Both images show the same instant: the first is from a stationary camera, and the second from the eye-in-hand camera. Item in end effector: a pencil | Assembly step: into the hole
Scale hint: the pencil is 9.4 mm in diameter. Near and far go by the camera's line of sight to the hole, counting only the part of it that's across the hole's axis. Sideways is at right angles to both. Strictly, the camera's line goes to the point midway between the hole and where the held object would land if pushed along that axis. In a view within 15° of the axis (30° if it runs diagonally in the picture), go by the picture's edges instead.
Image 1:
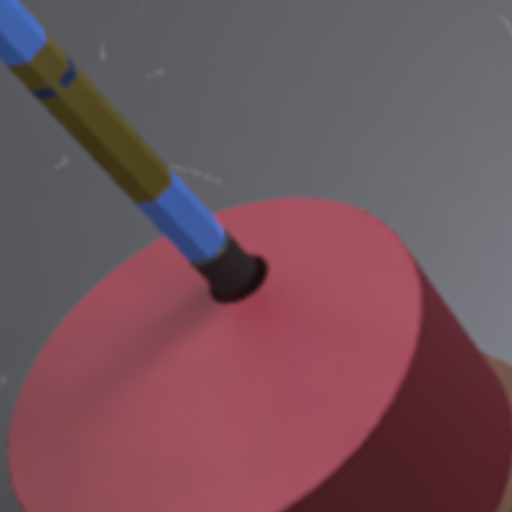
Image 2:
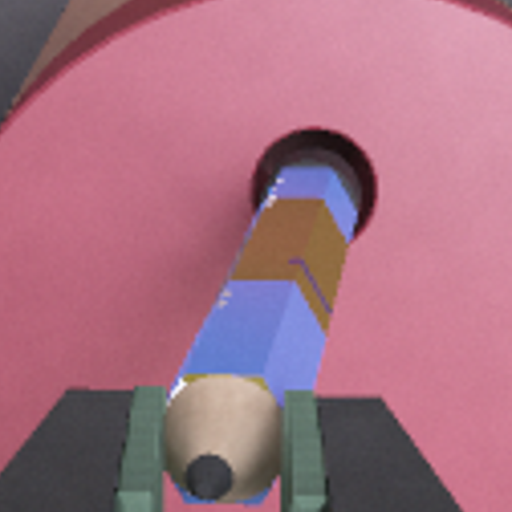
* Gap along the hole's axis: 0.5 mm
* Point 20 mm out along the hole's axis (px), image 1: [187, 214]
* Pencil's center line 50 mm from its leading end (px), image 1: [85, 112]
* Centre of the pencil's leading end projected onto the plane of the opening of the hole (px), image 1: [238, 279]
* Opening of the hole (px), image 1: [238, 278]
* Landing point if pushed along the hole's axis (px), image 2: [314, 193]
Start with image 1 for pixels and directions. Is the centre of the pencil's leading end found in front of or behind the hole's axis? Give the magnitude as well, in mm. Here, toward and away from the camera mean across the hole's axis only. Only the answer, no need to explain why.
In front, 0.2 mm
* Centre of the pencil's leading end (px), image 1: [237, 278]
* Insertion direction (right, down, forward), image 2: [-0.05, -0.29, 0.96]
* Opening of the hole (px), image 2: [314, 191]
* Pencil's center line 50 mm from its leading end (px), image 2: [279, 289]
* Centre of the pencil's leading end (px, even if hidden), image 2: [314, 194]
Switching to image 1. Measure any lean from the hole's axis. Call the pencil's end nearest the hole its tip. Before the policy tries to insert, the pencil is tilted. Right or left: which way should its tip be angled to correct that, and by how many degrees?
Left, 3.3 degrees
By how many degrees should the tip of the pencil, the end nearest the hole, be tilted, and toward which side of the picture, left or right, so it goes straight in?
3.3° to the left
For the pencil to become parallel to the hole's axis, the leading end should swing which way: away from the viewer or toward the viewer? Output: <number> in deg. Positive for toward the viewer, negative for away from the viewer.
-3.6
